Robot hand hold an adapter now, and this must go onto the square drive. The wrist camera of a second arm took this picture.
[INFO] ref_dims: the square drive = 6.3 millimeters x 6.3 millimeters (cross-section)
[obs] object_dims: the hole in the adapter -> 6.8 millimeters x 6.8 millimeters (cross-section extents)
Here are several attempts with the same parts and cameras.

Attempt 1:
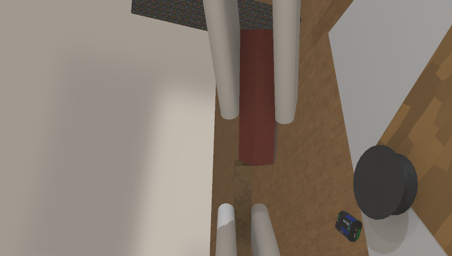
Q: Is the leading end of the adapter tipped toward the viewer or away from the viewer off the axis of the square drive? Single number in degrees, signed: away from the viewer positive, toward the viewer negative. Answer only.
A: 0

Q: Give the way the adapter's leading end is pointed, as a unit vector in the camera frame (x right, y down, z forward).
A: [0.00, 0.96, 0.27]

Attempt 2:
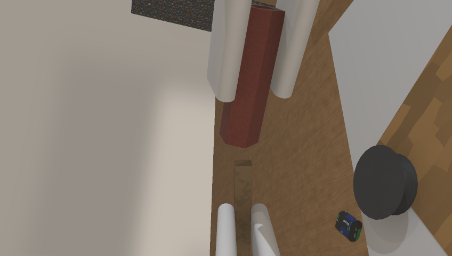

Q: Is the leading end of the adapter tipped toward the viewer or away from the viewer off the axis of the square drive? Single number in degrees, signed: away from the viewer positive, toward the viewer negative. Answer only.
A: 10

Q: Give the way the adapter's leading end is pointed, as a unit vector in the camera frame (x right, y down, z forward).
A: [-0.15, 0.89, 0.43]

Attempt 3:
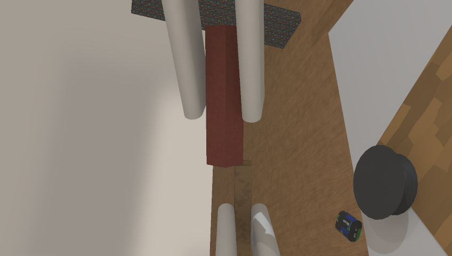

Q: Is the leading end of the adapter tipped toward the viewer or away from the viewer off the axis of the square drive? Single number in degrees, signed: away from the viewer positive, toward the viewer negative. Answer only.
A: -3

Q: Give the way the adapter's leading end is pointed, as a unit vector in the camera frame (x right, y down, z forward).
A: [0.00, 0.97, 0.23]

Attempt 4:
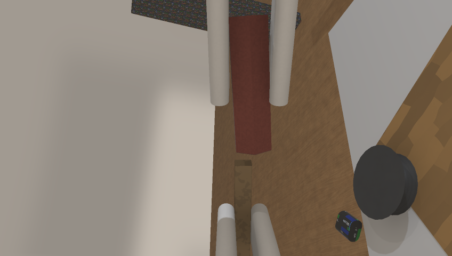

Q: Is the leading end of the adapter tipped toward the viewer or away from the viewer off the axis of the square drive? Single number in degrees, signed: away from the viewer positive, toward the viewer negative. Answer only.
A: 1

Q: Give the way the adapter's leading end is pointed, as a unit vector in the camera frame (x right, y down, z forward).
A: [0.06, 0.96, 0.28]

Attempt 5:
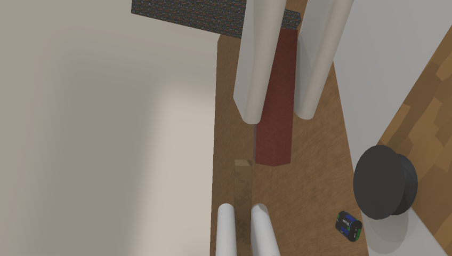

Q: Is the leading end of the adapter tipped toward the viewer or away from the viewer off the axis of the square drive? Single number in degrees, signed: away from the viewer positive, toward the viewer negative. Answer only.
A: -4

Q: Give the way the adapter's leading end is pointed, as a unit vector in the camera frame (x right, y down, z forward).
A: [-0.01, 0.98, 0.21]

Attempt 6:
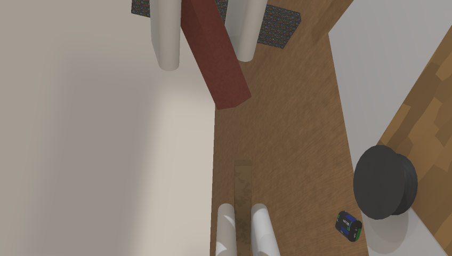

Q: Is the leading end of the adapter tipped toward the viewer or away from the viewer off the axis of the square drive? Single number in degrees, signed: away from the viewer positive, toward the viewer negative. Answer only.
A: 11

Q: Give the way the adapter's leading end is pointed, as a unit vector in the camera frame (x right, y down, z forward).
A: [0.37, 0.84, 0.40]

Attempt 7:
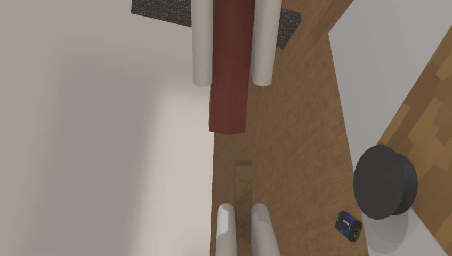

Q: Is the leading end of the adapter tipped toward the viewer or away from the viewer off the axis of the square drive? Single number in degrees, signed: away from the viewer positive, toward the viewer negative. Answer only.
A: 1

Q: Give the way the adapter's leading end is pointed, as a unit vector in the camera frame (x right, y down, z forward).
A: [-0.06, 0.96, 0.29]

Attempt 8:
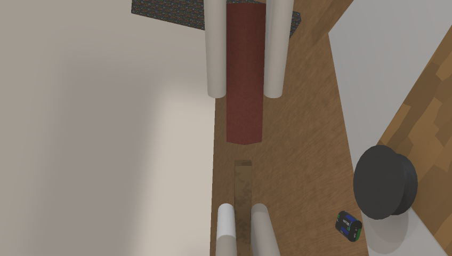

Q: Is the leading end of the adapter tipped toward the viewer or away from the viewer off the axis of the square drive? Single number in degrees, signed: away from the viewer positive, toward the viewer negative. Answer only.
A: 0

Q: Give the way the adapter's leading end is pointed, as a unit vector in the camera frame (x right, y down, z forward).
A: [0.00, 0.96, 0.27]
